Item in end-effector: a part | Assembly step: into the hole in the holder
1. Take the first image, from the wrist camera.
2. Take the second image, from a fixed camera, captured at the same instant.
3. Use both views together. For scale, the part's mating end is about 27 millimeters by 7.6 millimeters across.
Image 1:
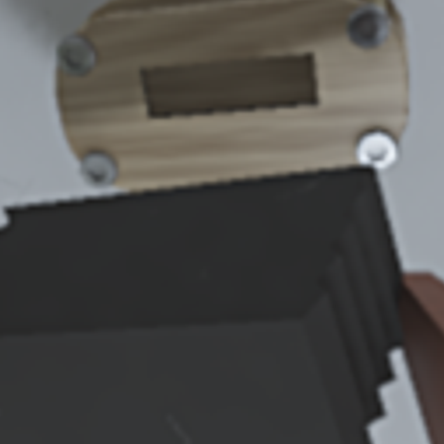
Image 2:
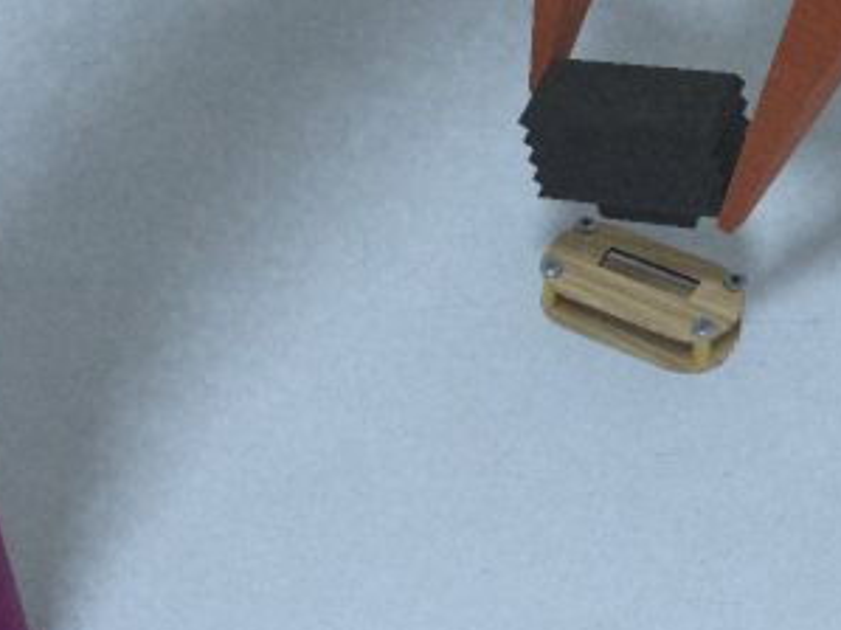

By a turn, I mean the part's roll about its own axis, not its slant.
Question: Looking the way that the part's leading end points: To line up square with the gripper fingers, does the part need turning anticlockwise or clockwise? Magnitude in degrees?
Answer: Clockwise, 21°
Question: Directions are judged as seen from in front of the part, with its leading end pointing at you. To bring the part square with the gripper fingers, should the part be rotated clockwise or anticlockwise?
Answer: Anticlockwise
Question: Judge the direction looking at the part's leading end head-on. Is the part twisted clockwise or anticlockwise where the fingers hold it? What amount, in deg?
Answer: Clockwise, 21°
